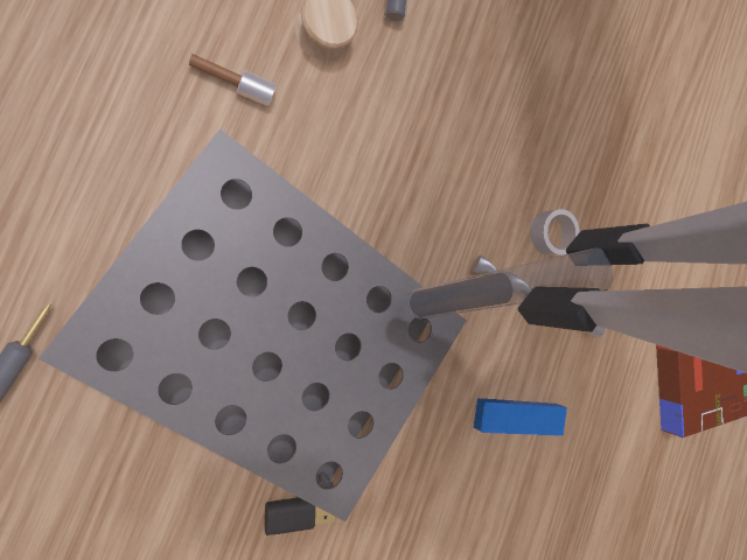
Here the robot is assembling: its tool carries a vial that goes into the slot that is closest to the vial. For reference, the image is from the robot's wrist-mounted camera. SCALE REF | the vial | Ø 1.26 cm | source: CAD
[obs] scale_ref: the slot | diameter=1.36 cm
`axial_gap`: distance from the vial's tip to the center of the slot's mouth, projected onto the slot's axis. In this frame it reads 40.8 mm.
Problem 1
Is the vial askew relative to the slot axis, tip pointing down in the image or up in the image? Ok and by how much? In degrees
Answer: Down, 13 degrees

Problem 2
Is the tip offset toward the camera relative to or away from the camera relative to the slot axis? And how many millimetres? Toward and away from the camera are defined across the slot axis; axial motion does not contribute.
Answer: Away, 1 mm

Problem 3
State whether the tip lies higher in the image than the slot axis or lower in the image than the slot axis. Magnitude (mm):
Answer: Higher, 1 mm

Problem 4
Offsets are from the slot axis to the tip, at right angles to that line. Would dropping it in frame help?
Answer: Yes

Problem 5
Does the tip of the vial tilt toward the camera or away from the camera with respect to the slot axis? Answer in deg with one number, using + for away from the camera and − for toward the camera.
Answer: -11

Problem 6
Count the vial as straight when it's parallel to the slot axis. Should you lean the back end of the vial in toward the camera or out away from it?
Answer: toward

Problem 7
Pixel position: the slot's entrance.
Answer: (379, 299)

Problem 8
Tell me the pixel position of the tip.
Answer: (417, 304)

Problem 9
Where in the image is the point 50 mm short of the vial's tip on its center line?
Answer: (511, 286)

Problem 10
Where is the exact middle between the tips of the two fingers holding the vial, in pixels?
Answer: (555, 275)

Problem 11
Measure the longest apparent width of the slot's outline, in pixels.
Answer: 27 px

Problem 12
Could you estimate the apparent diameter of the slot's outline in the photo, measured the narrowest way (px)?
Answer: 25 px

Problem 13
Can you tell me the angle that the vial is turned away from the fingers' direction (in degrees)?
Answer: 15 degrees

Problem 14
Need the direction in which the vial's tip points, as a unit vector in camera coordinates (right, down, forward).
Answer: [-0.57, 0.17, 0.80]

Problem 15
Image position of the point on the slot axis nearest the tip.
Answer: (415, 306)

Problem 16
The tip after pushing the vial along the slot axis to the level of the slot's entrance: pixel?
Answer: (380, 297)

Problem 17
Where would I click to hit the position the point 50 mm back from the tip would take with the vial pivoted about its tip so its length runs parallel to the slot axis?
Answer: (486, 316)
